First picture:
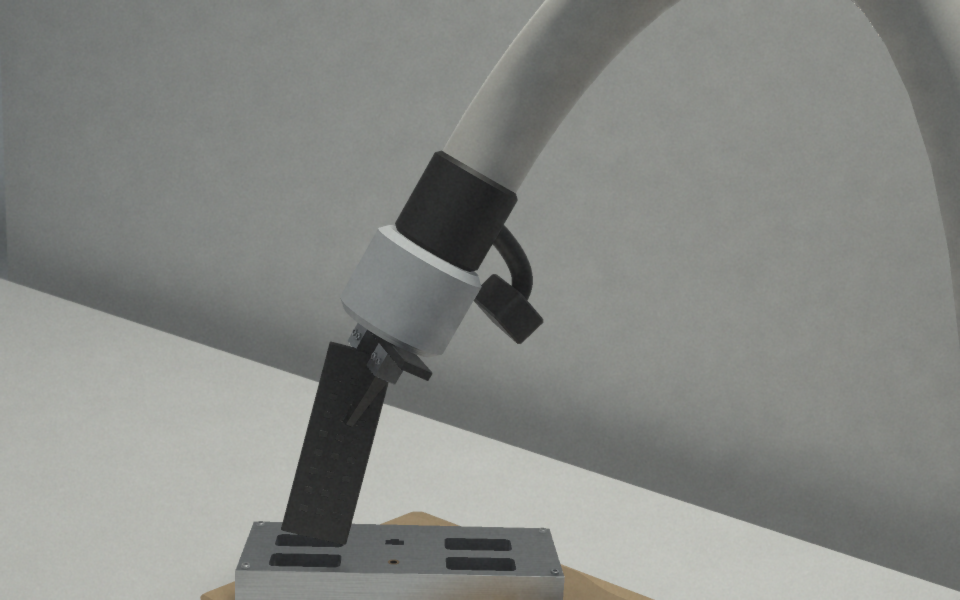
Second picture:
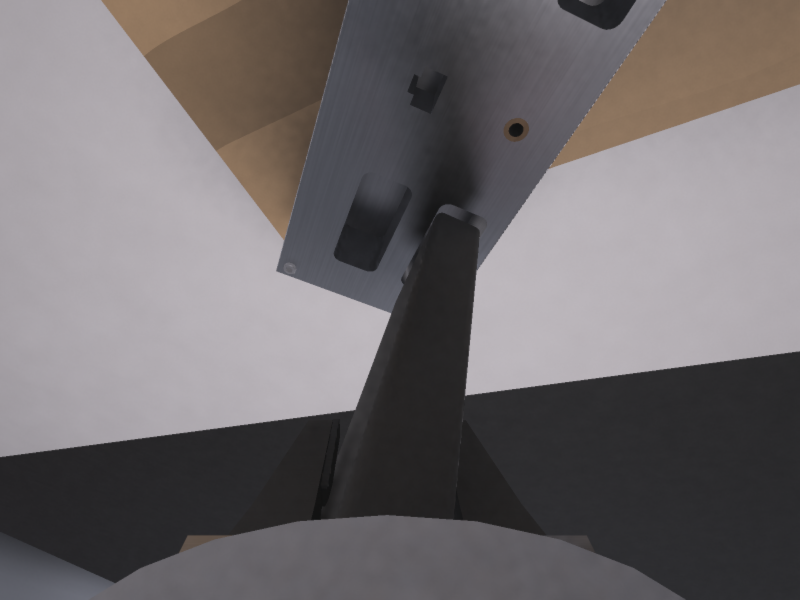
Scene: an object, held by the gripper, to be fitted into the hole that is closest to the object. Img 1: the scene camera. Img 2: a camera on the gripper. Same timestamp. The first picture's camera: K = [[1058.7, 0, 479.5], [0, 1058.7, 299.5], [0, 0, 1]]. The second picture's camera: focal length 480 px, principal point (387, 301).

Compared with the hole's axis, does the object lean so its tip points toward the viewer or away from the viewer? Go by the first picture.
toward
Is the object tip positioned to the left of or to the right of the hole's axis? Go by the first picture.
right
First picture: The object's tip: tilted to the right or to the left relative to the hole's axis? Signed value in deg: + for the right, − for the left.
-13
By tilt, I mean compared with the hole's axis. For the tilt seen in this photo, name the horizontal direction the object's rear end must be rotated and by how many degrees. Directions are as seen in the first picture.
Left, 13°
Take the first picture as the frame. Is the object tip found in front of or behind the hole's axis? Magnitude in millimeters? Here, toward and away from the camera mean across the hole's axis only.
2.8 mm behind
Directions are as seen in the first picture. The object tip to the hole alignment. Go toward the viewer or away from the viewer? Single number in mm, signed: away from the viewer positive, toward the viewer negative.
-2.8
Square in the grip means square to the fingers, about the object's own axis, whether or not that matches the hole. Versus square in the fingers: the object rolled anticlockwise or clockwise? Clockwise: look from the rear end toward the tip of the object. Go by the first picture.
clockwise
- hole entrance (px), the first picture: (305, 560)
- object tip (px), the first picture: (314, 534)
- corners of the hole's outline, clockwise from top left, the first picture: (271, 553), (342, 554), (340, 567), (267, 566)
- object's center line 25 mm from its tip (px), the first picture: (323, 496)
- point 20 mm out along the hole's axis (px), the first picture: (306, 530)
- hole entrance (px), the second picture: (441, 254)
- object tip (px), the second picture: (435, 270)
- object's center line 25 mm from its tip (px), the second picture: (426, 304)
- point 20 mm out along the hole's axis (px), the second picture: (437, 288)
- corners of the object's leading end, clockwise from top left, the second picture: (438, 210), (482, 229), (432, 322), (393, 305)
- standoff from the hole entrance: 16.1 mm
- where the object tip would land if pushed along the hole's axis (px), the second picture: (438, 242)
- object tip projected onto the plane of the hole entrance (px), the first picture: (313, 558)
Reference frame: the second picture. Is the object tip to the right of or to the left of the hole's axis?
left
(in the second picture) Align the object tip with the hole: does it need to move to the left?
no
